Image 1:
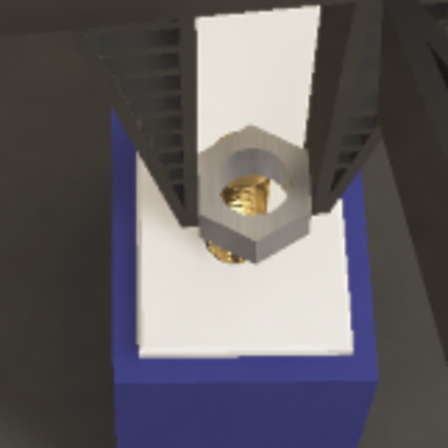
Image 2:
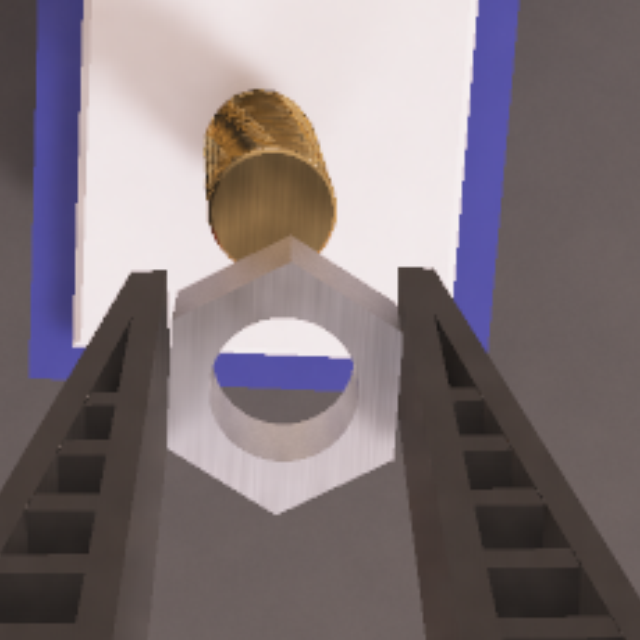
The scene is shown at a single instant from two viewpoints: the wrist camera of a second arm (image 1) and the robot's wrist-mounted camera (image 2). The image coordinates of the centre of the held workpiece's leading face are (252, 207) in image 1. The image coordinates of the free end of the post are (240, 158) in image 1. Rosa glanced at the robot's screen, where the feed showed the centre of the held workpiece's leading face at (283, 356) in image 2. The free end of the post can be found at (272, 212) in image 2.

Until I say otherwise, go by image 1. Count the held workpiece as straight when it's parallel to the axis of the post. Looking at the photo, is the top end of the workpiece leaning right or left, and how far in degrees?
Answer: Left, 2°
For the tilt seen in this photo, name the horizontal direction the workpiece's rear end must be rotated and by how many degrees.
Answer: Right, 2°
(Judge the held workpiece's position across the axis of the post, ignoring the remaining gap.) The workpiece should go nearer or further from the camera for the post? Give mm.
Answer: Further, 11.6 mm.
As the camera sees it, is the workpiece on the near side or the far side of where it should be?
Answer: the near side
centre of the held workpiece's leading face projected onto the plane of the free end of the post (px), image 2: (280, 341)
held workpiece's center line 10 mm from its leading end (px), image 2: (283, 390)
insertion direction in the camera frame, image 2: [-0.04, -0.28, 0.96]
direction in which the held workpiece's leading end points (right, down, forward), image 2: [0.00, -0.27, 0.96]
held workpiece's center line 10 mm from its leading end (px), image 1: (253, 182)
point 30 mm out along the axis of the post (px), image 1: (248, 76)
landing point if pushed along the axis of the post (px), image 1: (251, 219)
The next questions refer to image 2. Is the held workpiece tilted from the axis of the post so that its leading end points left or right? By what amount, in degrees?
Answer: 2° right
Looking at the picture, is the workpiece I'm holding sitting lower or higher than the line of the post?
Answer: lower
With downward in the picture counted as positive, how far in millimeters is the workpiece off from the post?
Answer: +12.0 mm
